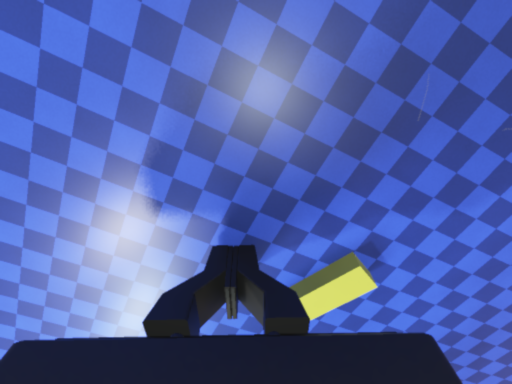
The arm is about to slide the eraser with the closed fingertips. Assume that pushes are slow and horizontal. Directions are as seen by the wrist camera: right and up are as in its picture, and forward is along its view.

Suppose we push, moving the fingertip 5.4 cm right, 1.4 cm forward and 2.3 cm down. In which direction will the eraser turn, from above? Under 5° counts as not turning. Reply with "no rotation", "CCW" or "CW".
CCW

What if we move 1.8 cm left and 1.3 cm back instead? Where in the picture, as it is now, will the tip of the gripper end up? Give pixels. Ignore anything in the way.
[196, 267]
